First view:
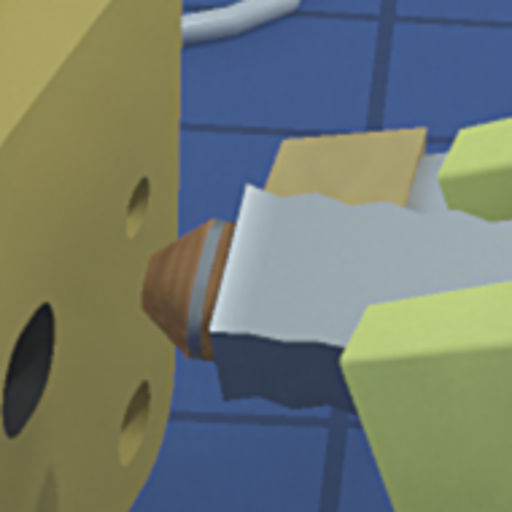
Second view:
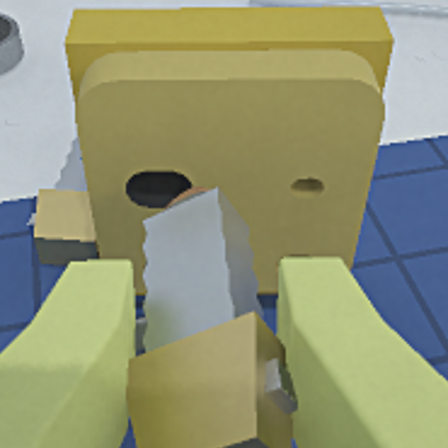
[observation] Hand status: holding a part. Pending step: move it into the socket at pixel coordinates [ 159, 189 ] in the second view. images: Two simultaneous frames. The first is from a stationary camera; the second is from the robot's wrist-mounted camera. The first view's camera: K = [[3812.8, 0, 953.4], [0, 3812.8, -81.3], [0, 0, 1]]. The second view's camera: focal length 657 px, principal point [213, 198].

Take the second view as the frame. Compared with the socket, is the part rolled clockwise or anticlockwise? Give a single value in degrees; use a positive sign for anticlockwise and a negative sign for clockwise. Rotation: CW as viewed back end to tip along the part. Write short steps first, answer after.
Across its tip, its midline runs from [182, 201] to [206, 189]
Matched to the socket, that would run from [180, 196] to [208, 194]
So it's rolled about 28° anticlockwise
Answer: 28
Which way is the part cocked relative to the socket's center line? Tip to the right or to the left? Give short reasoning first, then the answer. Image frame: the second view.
Tip at [194, 195]
30 mm back along its center line: [206, 340]
If it were straight, that would be at [193, 341]
The difference has a component of 12.8 px to the right
At about 7.08 px/mm, that's 12.8 / 7.08 = 1.8 mm
Its back end leans asin(1.8 / 30) = 3° that way, so its tip points to the left
Answer: Left
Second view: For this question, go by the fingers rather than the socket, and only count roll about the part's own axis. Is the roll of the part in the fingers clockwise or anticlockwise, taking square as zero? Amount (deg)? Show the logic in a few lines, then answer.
Across its tip, its midline runs from [182, 201] to [206, 189]
Square in the fingers, that would run from [180, 196] to [208, 194]
So it's rolled about 28° anticlockwise
Answer: Anticlockwise, 28°
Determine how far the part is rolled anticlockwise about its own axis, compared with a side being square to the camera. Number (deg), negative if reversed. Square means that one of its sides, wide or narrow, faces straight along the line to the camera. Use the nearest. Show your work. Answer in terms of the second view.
Across its tip, its midline runs from [182, 201] to [206, 189]
Square to the camera, that would run from [180, 196] to [208, 194]
So it's rolled about 26° anticlockwise
Answer: 26
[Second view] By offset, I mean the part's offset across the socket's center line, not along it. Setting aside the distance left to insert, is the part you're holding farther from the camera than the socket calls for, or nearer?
Nearer
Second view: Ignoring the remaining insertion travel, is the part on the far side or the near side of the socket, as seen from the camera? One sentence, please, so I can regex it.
It is on the near side.
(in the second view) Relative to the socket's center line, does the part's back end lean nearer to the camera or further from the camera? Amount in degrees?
0°
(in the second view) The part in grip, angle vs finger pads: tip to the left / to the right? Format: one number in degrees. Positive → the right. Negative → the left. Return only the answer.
-3
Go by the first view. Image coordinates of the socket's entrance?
[29, 370]
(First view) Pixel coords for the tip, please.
[148, 282]
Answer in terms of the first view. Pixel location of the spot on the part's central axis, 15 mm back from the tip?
[329, 304]
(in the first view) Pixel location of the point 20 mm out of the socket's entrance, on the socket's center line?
[267, 407]
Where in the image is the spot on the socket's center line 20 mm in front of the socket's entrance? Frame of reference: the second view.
[154, 271]
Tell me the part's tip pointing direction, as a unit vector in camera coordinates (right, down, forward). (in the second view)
[-0.08, -0.69, 0.72]
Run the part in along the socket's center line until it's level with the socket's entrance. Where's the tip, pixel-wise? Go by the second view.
[194, 166]
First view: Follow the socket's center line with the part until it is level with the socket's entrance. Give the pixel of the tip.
[57, 268]
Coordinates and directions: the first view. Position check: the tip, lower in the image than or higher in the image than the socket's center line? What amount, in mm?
Higher, 8.5 mm
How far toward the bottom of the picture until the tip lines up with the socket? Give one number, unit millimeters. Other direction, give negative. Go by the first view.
8.5
